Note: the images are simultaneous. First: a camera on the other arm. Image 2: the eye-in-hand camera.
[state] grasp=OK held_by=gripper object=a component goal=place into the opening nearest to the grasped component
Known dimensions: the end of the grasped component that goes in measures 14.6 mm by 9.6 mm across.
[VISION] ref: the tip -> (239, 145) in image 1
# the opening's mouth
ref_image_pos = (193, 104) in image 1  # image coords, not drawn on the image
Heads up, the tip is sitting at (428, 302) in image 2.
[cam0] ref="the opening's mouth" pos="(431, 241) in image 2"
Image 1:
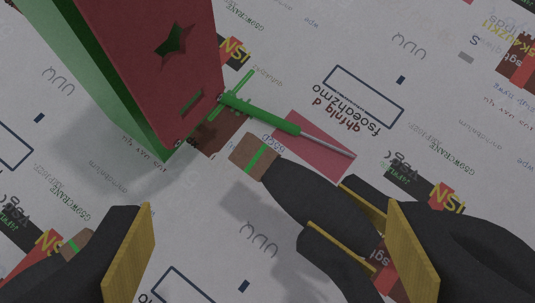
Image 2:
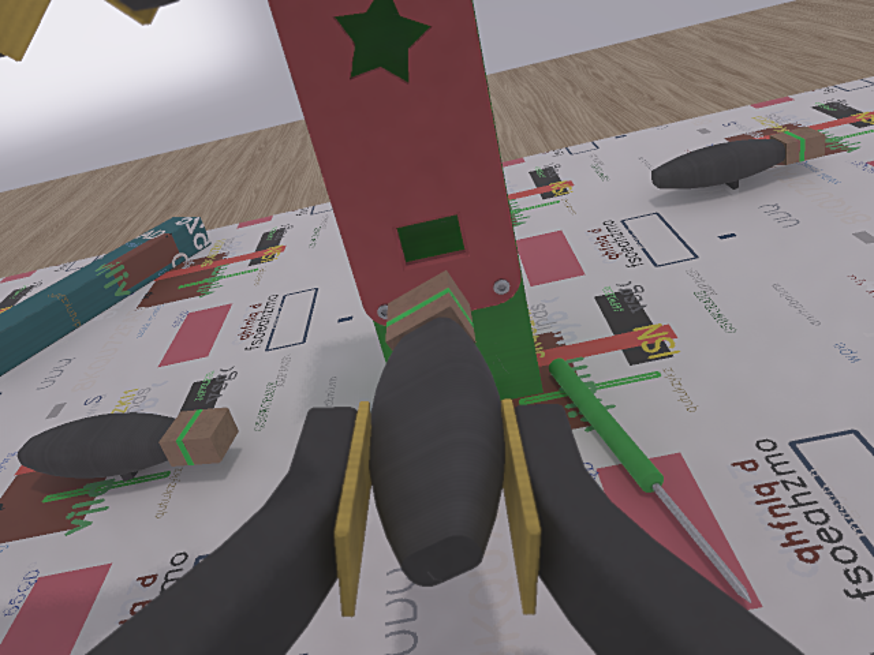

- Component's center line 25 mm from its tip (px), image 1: (285, 180)
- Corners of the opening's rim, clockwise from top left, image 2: (395, 229), (457, 215), (465, 254), (405, 267)
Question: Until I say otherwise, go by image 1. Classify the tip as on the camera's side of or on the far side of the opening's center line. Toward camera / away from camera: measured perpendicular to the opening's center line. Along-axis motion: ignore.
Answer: Far side
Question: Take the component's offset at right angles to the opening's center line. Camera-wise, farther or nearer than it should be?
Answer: Farther
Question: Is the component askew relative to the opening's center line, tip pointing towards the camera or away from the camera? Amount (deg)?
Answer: 0 degrees
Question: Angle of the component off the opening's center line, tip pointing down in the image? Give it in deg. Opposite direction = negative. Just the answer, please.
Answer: 0
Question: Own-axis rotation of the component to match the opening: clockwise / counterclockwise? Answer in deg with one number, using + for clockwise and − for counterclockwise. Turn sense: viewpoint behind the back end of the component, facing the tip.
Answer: 19
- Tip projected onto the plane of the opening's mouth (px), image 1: (191, 108)
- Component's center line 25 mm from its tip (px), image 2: (432, 365)
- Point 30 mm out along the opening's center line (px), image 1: (245, 143)
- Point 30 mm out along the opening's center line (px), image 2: (435, 296)
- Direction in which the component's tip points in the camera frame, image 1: [-0.78, -0.59, 0.18]
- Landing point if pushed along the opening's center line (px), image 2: (426, 251)
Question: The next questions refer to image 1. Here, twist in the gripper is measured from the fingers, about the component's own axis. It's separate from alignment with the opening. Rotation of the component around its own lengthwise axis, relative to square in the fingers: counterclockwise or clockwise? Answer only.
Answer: Counterclockwise
